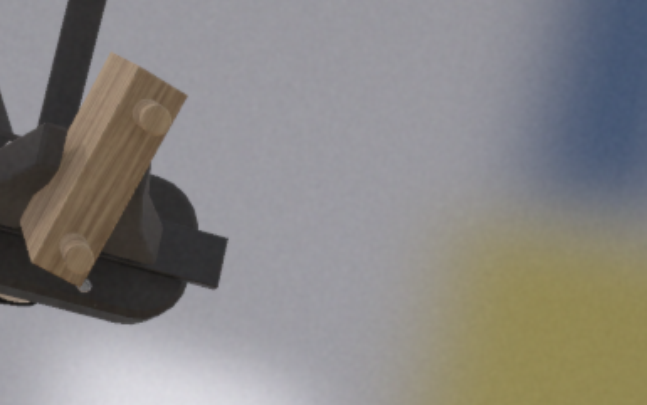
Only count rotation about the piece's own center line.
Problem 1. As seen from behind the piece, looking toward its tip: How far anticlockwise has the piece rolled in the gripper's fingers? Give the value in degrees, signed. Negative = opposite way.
13

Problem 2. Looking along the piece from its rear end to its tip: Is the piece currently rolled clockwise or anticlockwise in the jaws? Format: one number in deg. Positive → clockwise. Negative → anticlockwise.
-13

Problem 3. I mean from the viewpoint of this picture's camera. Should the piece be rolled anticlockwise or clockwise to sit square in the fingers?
anticlockwise
